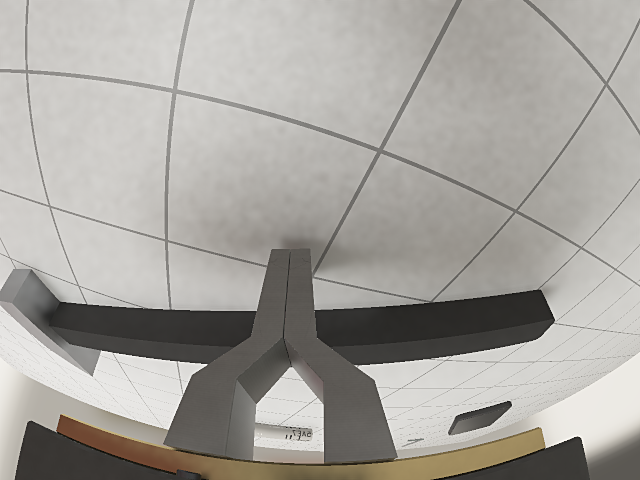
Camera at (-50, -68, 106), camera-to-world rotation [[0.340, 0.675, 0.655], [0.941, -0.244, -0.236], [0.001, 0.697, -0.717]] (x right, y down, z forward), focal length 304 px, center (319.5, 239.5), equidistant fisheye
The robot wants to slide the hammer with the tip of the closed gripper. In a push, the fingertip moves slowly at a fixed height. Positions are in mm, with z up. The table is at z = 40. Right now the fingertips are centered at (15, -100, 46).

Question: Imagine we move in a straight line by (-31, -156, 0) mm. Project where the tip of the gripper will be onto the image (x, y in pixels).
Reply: (22, 287)

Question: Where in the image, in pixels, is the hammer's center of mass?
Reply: (71, 326)

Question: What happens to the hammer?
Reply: It slides, and turns counterclockwise by about 20° (seen from above).

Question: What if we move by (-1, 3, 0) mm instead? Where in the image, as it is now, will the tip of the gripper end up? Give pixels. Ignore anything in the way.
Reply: (299, 264)

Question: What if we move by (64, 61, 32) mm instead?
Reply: (496, 387)

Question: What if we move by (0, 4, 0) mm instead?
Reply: (305, 266)

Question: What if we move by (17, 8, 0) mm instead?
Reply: (333, 294)
